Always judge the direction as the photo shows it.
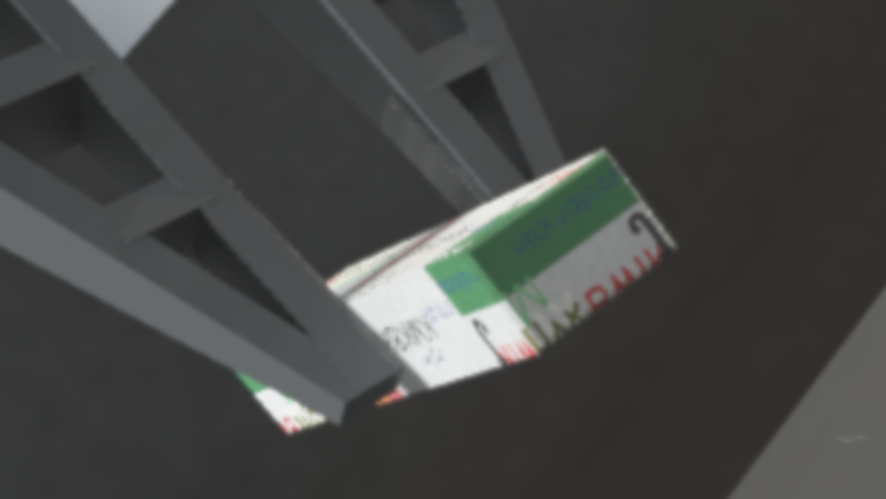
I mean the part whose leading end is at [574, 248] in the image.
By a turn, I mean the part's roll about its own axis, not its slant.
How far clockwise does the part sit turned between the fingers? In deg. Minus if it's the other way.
-5
